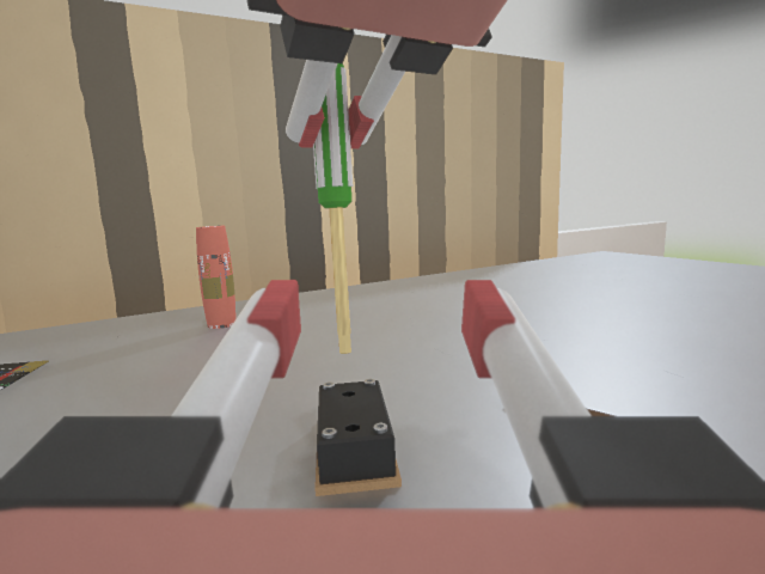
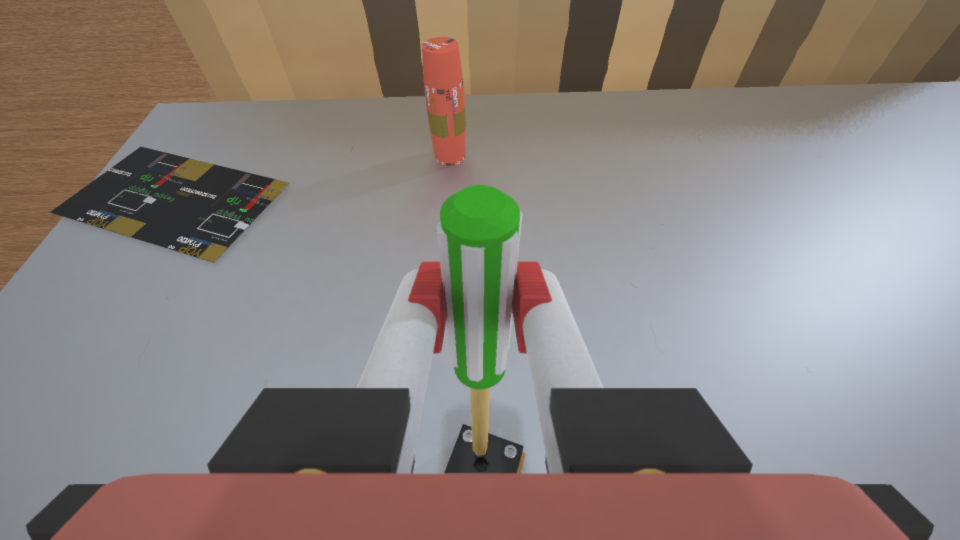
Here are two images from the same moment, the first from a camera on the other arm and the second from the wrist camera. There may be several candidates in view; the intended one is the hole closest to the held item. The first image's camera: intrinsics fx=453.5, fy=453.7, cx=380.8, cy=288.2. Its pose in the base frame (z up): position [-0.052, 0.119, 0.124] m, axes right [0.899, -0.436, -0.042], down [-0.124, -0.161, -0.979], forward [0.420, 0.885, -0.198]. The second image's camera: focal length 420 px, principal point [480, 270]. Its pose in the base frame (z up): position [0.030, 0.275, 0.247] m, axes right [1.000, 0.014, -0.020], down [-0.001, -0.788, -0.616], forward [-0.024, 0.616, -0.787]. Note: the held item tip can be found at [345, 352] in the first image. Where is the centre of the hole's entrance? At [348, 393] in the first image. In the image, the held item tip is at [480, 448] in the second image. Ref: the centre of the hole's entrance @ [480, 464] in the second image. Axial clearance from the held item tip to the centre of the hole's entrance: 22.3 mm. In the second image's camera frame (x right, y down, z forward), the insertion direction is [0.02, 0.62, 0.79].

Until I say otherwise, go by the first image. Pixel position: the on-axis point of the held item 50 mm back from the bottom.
[339, 255]
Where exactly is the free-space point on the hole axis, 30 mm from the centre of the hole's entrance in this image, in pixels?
[345, 338]
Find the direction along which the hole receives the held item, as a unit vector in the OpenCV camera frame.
[0.04, 0.98, 0.20]
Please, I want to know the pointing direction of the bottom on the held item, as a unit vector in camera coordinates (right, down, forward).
[0.05, 0.99, 0.13]
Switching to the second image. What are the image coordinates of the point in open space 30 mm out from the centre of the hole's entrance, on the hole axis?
[479, 446]
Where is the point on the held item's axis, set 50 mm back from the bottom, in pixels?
[480, 401]
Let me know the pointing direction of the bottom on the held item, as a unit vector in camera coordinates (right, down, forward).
[0.00, 0.67, 0.75]
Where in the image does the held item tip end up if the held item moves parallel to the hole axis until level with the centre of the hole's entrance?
[480, 461]
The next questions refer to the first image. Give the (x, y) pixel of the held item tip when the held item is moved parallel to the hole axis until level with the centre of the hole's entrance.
[347, 392]
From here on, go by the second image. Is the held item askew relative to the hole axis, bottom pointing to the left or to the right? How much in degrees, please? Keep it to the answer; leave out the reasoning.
left, 1°
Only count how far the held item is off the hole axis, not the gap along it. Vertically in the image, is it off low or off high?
High
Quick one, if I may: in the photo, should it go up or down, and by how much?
Down, 1.2 mm
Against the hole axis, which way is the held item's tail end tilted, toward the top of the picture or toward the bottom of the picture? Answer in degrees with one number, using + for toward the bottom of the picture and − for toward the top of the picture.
-4
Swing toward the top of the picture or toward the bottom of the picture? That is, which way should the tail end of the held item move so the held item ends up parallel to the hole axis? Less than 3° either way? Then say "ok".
down
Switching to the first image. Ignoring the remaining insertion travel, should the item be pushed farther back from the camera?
No.
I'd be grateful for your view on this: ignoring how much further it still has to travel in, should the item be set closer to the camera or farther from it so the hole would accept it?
closer
